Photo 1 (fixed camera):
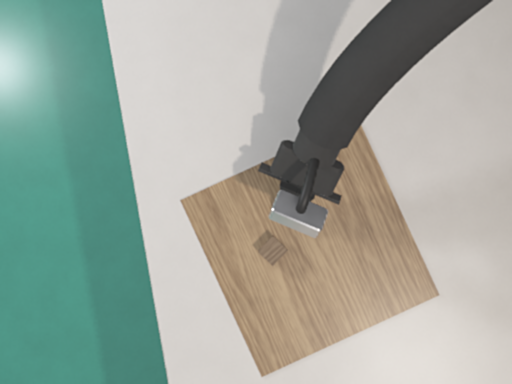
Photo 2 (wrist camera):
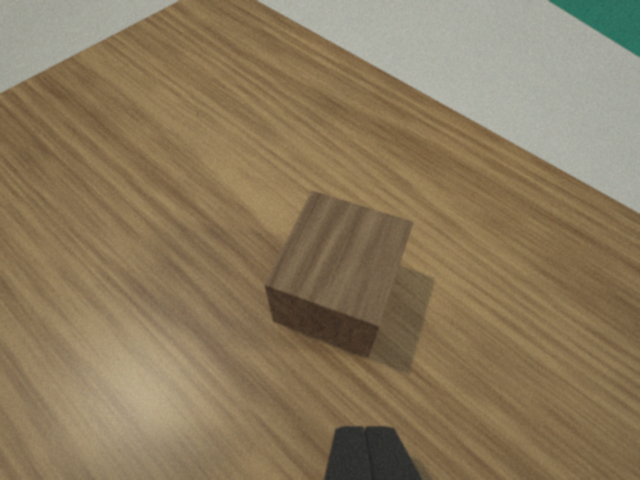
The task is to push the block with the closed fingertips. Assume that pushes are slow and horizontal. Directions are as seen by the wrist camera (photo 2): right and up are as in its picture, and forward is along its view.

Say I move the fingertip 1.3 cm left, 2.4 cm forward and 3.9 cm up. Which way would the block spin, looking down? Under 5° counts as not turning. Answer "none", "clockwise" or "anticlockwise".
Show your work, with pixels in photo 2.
The push goes from (364, 434) to (306, 249).
In photo 2, it goes mostly up.
The center of mass is at (340, 273). Projected to the push's height, it's at (341, 263).
The push's line passes left of the center of mass.
Pushing up, left of the center of mass, turns it clockwise.
Answer: clockwise
